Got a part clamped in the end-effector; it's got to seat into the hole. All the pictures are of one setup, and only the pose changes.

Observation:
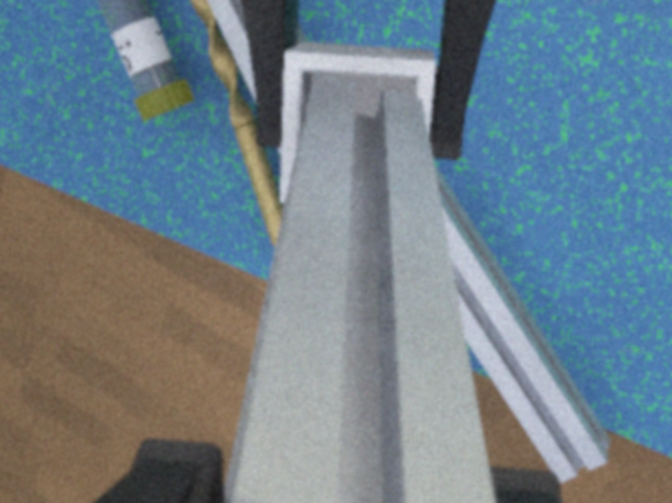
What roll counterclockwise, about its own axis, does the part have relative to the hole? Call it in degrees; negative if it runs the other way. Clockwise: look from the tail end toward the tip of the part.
-12

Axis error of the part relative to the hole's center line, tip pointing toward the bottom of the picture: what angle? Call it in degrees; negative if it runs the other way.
-8

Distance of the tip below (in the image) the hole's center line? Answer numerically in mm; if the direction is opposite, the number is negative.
0

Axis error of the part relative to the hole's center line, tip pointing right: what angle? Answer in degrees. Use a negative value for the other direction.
-3

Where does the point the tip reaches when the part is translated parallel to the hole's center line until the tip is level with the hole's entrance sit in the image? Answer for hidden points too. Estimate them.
[355, 135]

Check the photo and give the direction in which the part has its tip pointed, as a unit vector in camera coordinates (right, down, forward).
[0.02, -0.53, 0.85]

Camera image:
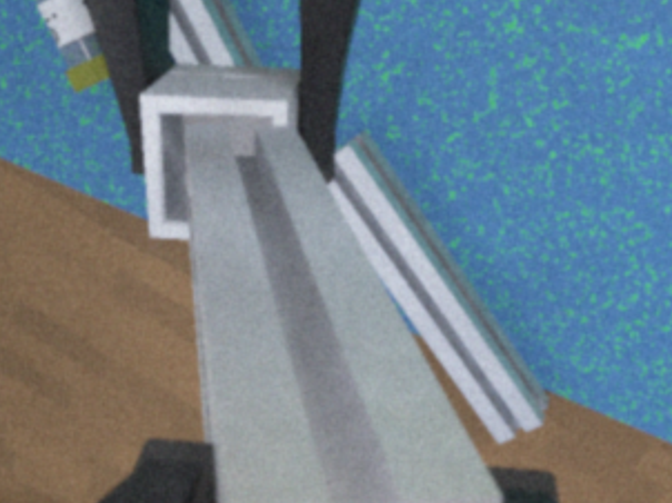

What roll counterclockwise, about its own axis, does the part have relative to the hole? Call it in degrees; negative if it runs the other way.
-1

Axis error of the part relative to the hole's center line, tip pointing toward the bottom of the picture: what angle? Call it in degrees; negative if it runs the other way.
1

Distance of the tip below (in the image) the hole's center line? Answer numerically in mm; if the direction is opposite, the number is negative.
0

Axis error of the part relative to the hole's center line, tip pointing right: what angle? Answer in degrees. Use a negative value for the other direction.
-14

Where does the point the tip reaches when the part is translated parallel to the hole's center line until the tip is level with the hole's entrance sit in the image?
[243, 173]

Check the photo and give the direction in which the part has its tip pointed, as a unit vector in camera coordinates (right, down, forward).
[-0.16, -0.46, 0.87]

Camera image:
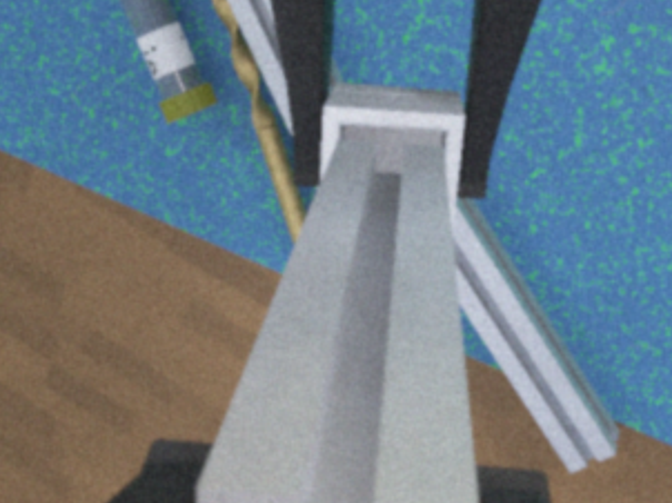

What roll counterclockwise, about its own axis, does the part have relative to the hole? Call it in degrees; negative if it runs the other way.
0

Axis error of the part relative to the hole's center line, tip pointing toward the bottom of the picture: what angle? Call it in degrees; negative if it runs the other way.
0

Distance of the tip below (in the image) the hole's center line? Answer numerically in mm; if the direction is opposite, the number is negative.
0

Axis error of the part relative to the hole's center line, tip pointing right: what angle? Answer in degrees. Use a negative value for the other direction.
0

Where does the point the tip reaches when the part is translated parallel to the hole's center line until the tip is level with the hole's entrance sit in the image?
[388, 181]

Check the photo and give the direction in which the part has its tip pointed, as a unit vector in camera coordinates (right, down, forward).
[0.08, -0.44, 0.89]
